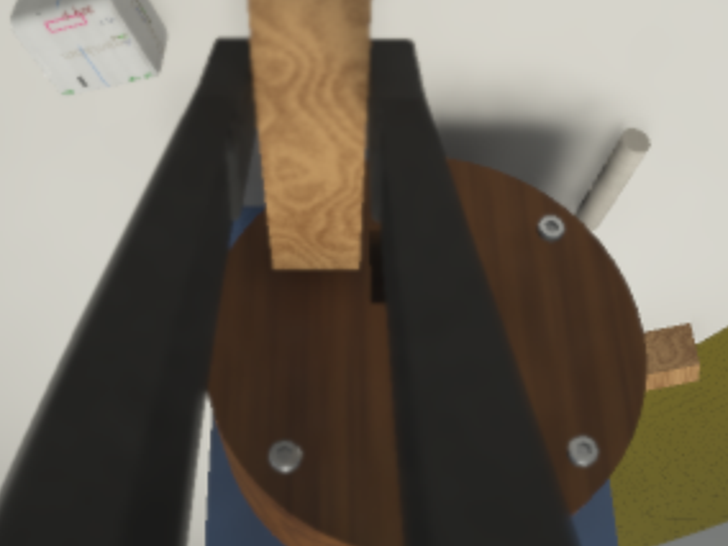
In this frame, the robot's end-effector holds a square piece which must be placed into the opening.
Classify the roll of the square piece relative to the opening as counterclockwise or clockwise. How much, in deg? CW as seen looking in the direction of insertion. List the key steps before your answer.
Across its tip, its midline runs from (275, 232) to (358, 233)
Matched to the opening, that would run from (275, 232) to (358, 234)
So it's rolled about 0°
Final answer: 0 degrees

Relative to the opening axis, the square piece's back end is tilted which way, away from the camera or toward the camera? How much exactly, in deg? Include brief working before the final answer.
If it were straight, the square piece would be seen about 32° from end-on
It's seen about 33° from end-on
Its back end leans 33 - 32 = 1° away from the camera, so its tip points toward the camera
Final answer: Away, 1 degree

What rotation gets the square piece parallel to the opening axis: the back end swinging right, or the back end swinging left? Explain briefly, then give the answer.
Tip at (316, 233)
50 mm back along its center line: (313, 75)
If it were straight, that would be at (320, 80)
The difference has a component of 8.0 px left
At about 5.79 px/mm, that's 8.0 / 5.79 = 1.4 mm
Its back end leans asin(1.4 / 50) = 2° that way, so its tip points right
Final answer: Right

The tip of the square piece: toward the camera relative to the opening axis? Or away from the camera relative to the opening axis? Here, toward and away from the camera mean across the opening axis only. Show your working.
Tip at (316, 233), opening at (412, 265)
Gap along the axis ≈ 2.5 mm
Pushed straight in, it lands at (316, 239)
Its miss has a component of 15.4 px away from the camera
Scale that way ≈ 3.92 px/mm
Offset = 15.4 / 3.92 = 3.9 mm
Final answer: Away

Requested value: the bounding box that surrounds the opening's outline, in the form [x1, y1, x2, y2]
[369, 228, 457, 303]

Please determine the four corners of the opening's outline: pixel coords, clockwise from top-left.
(369, 228), (452, 229), (457, 303), (370, 302)

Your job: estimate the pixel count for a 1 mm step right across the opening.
4.6

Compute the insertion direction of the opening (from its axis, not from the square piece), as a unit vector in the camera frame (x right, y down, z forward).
[-0.11, 0.65, 0.75]

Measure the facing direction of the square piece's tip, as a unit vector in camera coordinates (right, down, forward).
[-0.08, 0.67, 0.74]
